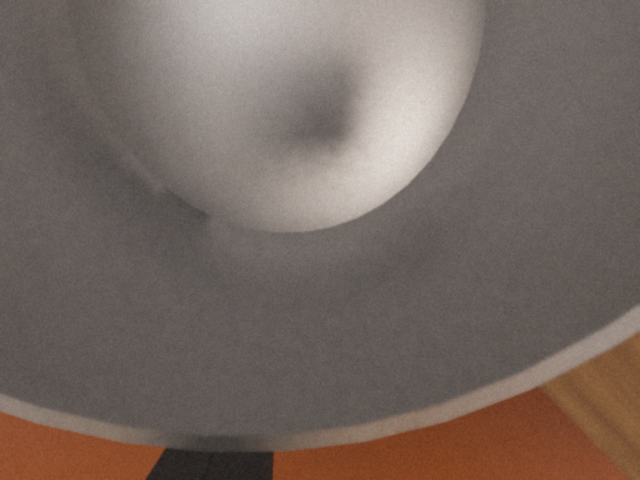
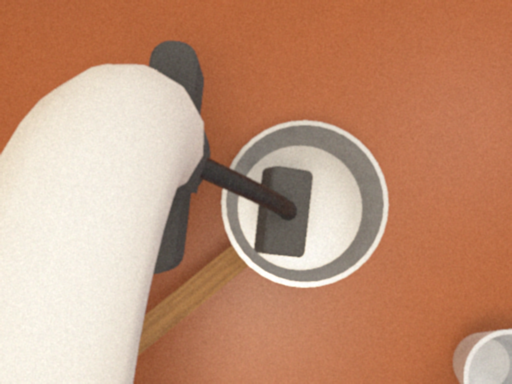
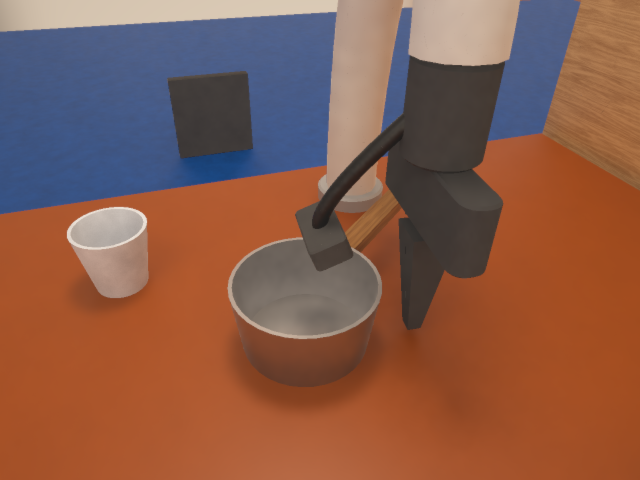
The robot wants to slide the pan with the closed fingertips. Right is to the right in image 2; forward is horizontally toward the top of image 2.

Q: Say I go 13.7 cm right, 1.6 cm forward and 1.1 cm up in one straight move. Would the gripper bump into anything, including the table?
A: Yes.
